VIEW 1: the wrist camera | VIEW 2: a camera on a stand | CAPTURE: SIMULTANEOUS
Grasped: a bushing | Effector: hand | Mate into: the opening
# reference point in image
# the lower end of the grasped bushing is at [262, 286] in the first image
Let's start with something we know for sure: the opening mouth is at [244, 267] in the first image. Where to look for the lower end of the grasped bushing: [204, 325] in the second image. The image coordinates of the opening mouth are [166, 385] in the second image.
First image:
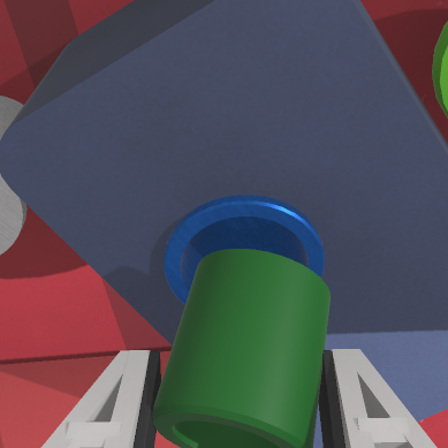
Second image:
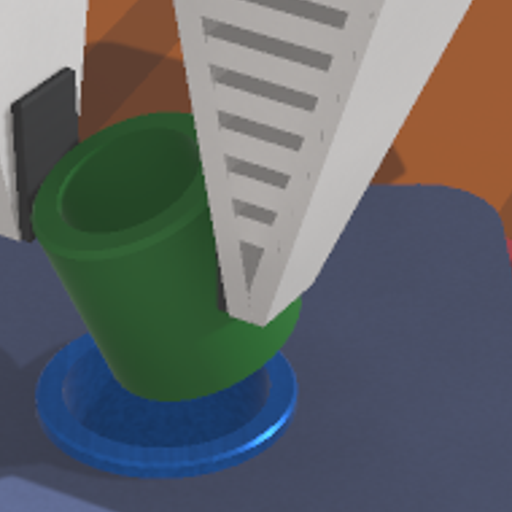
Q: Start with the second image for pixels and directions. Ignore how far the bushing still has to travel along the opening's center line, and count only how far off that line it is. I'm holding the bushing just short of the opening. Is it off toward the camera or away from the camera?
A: It's off away from the camera.
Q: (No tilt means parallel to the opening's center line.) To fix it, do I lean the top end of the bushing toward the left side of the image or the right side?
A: Right side
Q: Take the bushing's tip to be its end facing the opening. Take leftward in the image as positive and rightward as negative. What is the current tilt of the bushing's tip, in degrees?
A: -20°
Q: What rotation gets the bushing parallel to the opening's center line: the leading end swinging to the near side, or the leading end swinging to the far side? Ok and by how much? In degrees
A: near side, 7°
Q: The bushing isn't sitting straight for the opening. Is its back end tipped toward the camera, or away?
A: Toward
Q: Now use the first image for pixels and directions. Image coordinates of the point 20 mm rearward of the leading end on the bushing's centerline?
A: [231, 433]
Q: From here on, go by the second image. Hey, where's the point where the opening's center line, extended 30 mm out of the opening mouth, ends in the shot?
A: [158, 143]
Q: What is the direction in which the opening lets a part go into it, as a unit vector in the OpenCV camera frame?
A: [-0.01, 0.83, 0.56]
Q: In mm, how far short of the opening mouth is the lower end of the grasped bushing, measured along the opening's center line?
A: 7.0 mm
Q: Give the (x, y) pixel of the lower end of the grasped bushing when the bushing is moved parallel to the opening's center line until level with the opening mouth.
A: [205, 379]
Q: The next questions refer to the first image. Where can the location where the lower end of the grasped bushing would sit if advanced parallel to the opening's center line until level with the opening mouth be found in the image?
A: [261, 252]
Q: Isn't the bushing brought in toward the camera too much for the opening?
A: Yes
